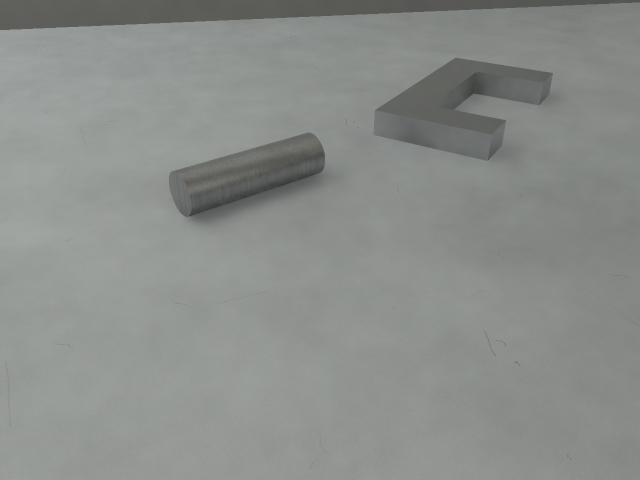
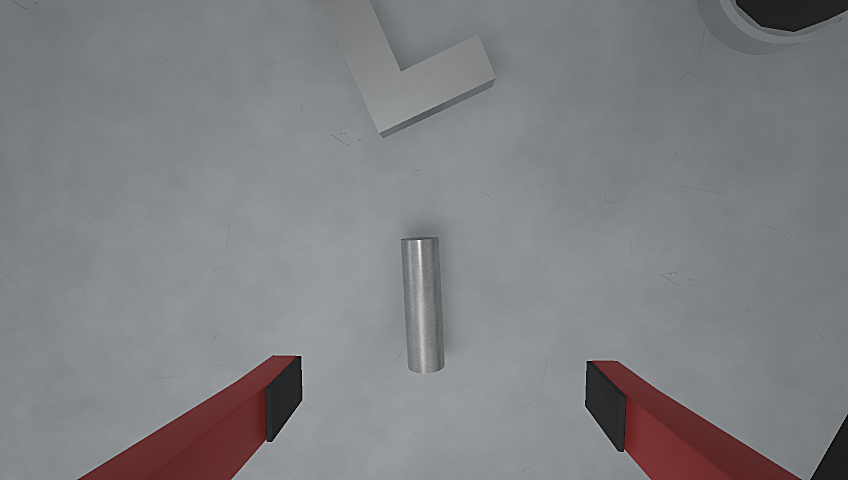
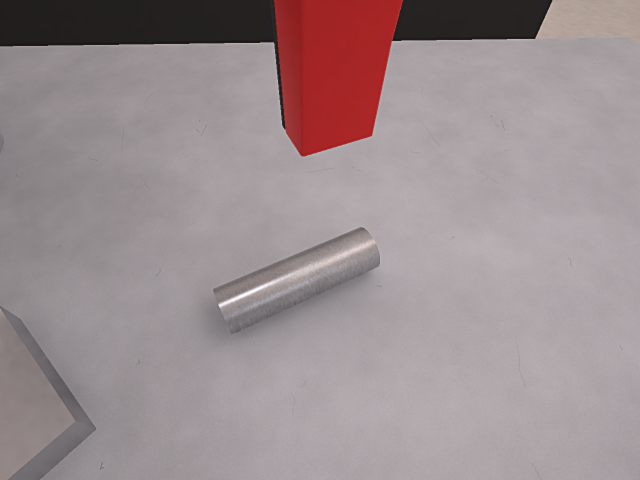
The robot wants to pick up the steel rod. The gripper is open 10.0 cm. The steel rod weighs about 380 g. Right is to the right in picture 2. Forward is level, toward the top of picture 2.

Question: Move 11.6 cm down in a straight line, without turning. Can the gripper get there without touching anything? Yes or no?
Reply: Yes
